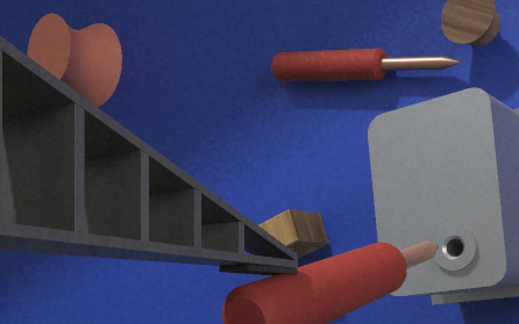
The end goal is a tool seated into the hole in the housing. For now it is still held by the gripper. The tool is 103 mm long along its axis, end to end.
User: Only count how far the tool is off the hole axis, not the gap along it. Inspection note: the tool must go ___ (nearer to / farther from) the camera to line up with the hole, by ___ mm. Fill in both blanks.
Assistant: Nearer to, 1.8 mm
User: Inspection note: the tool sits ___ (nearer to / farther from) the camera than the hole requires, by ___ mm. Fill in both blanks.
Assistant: Farther from, 1.8 mm
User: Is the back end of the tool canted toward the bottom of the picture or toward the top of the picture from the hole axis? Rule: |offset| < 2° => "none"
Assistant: Down
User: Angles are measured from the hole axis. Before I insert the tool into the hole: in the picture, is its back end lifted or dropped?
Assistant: Dropped
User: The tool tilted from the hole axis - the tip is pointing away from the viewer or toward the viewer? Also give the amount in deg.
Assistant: Away, 4°
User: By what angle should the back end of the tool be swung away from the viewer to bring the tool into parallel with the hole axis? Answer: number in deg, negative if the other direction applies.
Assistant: +4
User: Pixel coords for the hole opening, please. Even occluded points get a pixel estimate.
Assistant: (453, 247)
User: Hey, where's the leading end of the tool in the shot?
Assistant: (437, 246)
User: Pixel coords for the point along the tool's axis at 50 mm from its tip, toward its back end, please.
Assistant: (368, 273)
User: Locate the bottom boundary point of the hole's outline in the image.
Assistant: (452, 256)
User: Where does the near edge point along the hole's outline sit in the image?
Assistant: (462, 248)
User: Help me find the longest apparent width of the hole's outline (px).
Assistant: 18 px
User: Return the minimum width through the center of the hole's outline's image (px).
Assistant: 17 px
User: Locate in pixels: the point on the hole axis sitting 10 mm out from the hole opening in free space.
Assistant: (441, 246)
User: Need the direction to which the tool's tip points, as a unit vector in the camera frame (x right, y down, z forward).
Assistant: [0.51, -0.23, 0.83]
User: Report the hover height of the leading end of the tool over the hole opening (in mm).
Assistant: 8.8 mm
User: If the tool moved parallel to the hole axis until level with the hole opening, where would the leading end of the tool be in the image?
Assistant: (448, 247)
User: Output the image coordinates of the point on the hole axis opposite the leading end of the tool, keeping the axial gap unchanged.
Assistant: (442, 246)
